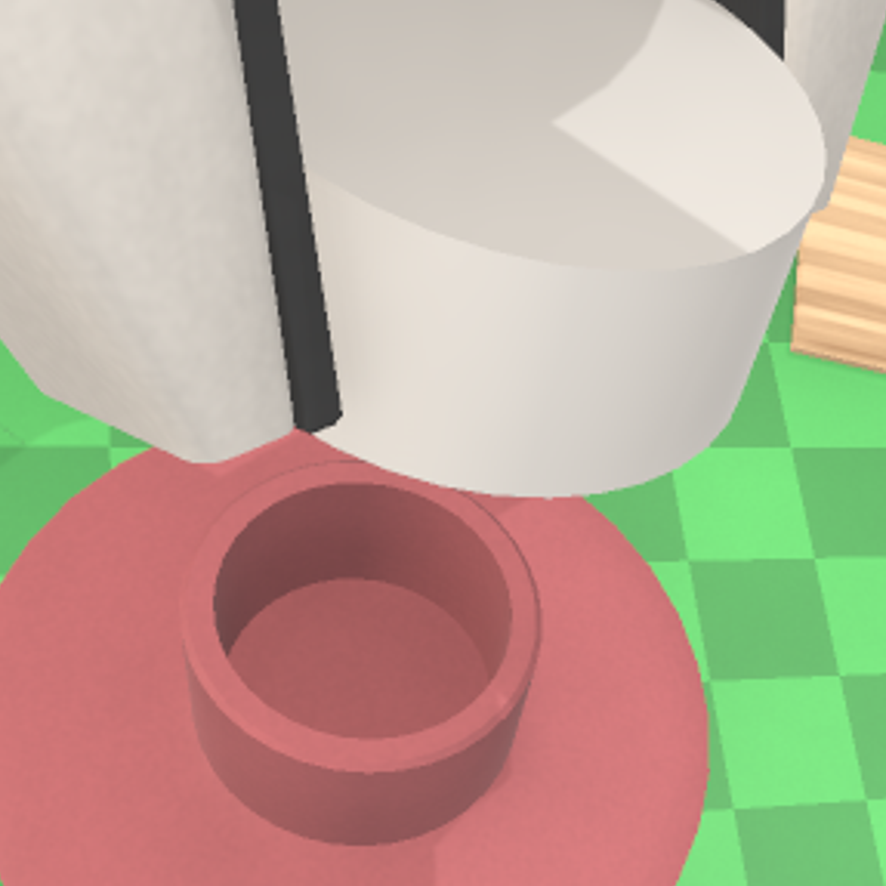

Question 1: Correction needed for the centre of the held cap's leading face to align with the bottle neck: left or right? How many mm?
left, 5 mm
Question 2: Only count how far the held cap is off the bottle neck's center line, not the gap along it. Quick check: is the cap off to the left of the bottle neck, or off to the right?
It's off to the right.
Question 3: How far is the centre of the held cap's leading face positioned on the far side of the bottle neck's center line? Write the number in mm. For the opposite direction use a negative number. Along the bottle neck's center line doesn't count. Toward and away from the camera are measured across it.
-2
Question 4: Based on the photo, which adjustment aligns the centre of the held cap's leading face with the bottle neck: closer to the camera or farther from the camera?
farther
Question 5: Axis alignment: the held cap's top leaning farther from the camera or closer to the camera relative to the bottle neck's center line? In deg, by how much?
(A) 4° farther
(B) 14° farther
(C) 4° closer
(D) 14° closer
B
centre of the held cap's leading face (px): (474, 299)
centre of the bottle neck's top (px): (366, 606)
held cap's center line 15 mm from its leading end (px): (521, 73)
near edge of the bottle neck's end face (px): (347, 761)
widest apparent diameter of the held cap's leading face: 582 px
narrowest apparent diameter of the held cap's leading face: 344 px
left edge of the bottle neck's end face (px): (188, 582)
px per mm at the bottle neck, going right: 12.0
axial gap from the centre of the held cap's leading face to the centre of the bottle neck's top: 43 mm
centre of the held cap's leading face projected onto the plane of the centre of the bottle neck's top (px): (423, 633)
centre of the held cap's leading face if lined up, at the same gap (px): (394, 261)
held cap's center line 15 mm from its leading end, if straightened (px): (502, 112)
